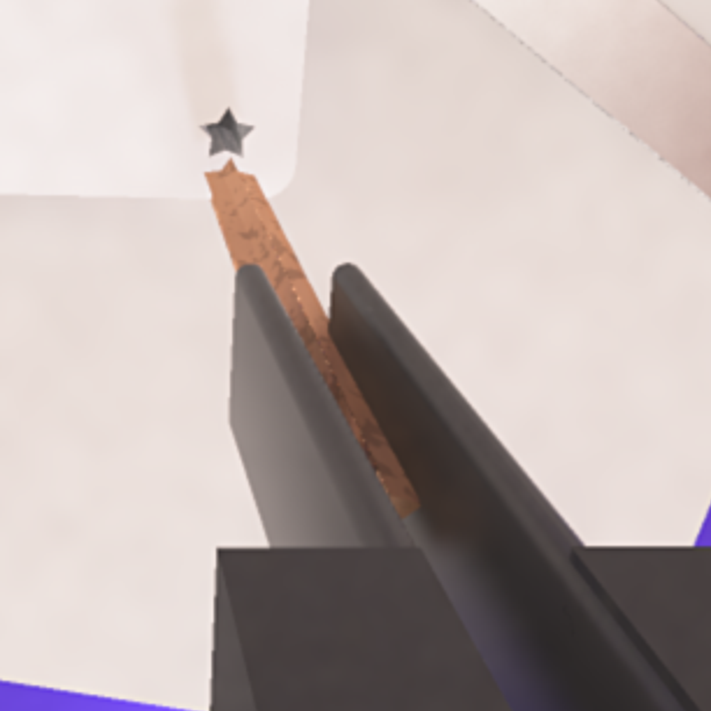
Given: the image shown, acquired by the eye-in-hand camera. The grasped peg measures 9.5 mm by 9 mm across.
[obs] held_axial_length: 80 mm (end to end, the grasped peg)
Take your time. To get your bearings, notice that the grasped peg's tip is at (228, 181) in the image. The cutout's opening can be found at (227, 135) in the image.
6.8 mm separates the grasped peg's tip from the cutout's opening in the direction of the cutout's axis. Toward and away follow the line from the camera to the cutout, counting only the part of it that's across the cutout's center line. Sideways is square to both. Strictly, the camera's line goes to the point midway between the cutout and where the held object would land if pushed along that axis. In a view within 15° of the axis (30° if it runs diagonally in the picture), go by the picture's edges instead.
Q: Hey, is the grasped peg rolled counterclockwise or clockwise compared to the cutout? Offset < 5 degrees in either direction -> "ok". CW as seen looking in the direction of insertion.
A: ok

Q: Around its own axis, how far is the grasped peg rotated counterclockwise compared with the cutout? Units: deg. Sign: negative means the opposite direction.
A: -3
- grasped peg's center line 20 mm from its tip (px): (248, 229)

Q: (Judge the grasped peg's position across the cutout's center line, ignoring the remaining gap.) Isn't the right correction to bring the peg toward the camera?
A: Yes

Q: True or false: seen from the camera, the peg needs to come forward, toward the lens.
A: True
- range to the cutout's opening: 16.2 cm
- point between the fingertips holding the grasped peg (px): (293, 349)
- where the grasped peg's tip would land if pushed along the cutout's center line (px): (223, 168)
